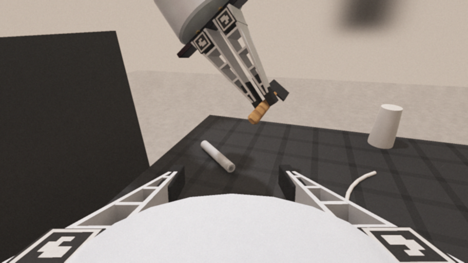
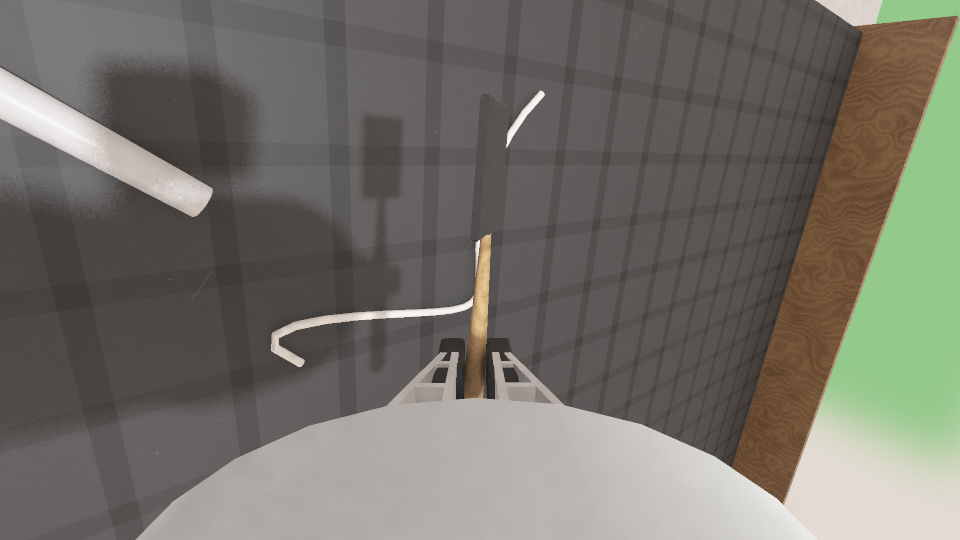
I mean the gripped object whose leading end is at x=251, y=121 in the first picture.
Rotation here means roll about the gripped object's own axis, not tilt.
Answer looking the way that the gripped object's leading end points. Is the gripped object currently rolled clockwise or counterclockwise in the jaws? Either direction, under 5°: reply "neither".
Clockwise
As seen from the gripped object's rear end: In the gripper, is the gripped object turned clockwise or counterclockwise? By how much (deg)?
Clockwise, 15°
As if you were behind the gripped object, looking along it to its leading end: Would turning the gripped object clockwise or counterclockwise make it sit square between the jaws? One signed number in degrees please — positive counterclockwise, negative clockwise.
15
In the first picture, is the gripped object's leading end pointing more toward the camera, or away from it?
Toward
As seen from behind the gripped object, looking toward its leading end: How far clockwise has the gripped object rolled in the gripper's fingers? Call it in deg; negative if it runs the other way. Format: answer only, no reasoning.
15
